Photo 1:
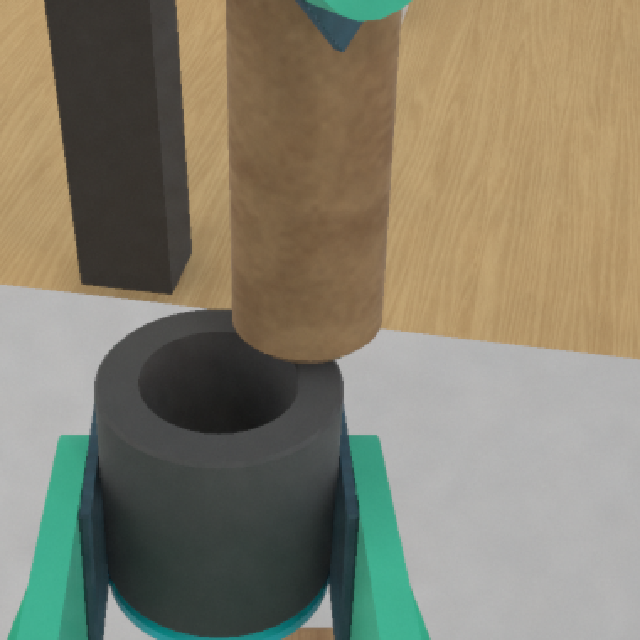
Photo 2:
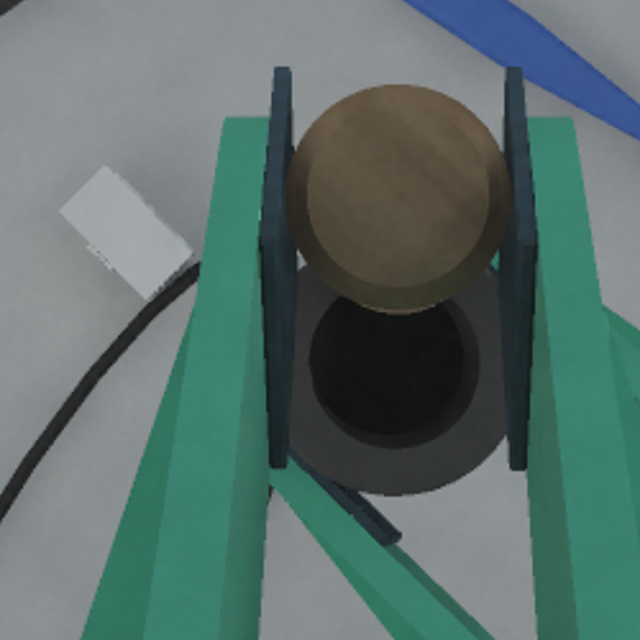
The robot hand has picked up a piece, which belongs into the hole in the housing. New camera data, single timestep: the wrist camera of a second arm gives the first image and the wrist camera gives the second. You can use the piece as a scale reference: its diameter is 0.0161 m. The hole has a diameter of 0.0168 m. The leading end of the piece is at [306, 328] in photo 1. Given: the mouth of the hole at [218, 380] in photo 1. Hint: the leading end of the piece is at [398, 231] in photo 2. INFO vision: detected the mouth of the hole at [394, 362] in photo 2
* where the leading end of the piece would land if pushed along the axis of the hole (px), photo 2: [397, 232]
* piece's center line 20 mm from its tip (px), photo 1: [310, 163]

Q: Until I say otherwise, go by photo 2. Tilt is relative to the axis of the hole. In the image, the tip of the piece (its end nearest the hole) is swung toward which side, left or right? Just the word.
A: right

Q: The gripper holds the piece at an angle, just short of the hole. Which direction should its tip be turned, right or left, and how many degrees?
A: Left, 2 degrees
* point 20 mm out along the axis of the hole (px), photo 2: [402, 367]
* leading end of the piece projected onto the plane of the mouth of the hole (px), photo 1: [306, 331]
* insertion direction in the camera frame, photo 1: [0.00, 0.76, 0.66]
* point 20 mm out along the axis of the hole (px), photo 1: [218, 215]
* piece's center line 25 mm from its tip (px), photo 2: [398, 219]

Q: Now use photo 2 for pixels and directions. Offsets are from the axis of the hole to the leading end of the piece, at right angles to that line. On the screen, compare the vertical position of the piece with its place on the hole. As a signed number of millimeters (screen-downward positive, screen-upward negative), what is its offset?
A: -13 mm

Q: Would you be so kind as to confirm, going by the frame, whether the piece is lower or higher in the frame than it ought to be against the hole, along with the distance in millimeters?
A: Higher, 13 mm
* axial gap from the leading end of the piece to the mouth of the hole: 0 mm

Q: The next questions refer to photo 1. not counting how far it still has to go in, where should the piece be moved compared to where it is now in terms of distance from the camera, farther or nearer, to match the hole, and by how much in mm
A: nearer, 9 mm

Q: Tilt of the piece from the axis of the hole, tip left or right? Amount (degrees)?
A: 1° right

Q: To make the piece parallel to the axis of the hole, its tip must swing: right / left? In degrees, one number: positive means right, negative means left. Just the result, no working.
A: -1
